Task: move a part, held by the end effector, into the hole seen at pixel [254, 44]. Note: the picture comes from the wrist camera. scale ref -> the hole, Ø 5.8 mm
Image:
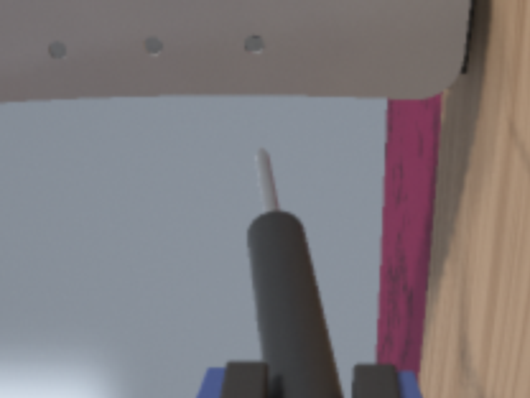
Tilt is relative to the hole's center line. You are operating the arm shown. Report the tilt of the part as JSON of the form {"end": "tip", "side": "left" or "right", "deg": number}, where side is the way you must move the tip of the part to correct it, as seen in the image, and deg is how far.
{"end": "tip", "side": "right", "deg": 8}

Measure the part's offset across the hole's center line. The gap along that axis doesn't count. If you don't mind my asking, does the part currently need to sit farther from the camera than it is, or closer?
closer

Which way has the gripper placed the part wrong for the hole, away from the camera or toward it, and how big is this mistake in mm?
Away from the camera, 13.3 mm.

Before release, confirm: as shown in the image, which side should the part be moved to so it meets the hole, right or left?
Left
